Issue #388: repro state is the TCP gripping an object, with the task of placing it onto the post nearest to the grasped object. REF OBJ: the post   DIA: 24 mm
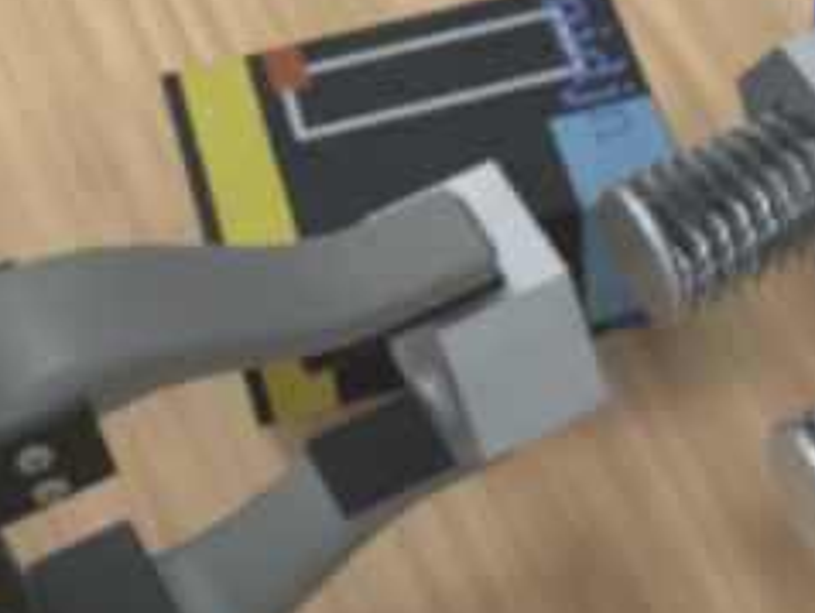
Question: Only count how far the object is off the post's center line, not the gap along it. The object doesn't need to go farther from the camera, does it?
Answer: No, it doesn't.
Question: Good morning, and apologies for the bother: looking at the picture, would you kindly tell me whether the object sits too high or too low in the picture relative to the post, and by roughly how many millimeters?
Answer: Too high, by 1.8 mm
